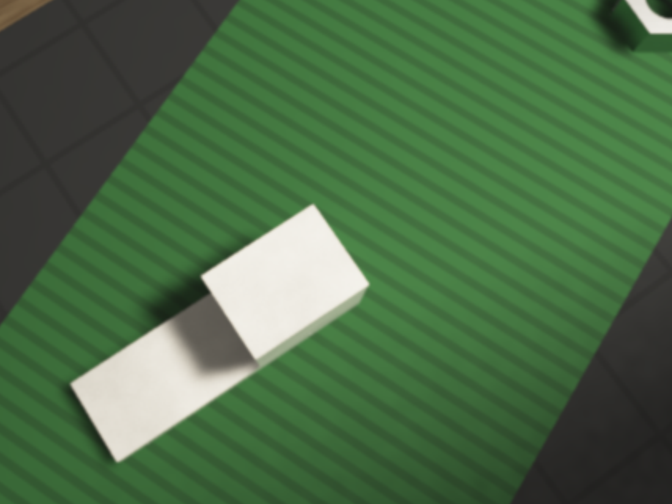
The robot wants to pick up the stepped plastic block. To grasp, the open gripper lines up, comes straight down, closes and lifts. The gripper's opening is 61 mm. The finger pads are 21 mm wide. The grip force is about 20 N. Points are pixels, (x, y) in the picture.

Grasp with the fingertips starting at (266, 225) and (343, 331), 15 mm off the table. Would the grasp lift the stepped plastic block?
Yes.
